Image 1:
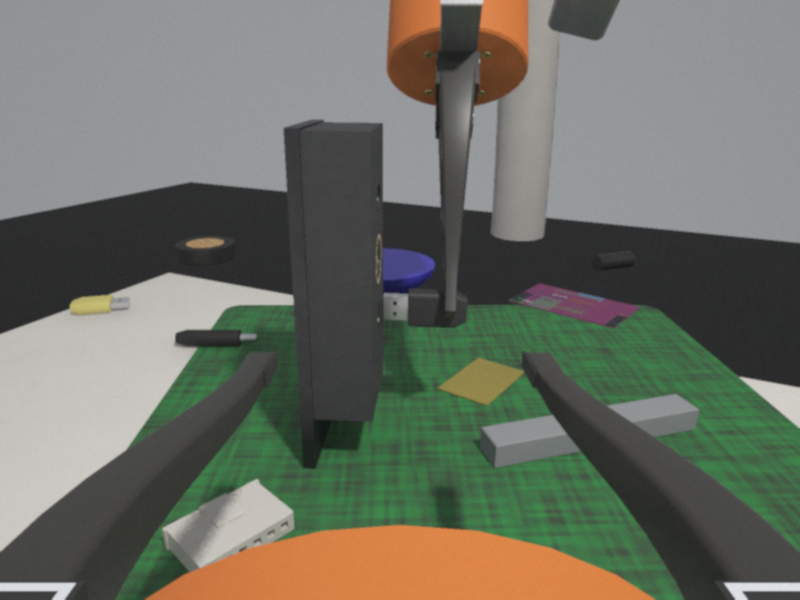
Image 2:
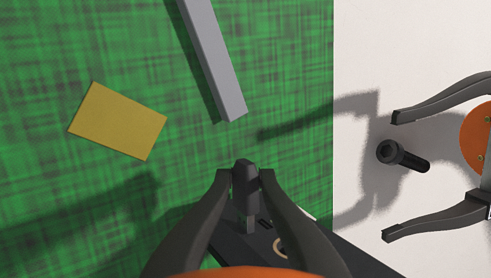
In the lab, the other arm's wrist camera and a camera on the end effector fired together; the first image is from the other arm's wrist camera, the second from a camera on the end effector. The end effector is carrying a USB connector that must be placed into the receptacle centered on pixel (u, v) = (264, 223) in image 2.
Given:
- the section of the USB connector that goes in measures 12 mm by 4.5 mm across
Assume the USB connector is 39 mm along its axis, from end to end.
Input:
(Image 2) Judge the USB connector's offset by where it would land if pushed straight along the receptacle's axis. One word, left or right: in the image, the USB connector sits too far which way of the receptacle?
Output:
left
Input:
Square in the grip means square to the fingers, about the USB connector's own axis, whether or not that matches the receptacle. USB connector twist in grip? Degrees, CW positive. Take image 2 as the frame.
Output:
-30.5°
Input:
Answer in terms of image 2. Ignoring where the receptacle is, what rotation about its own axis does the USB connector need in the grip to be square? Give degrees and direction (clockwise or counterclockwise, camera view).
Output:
30.5° clockwise
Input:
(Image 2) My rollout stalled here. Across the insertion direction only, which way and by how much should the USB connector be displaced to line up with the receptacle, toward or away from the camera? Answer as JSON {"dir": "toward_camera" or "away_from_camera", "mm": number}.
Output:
{"dir": "away_from_camera", "mm": 6.8}
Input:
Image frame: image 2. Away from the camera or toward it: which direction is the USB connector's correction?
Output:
Away from the camera.
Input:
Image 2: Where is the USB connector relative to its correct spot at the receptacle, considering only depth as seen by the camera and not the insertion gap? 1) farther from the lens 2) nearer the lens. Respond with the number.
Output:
2
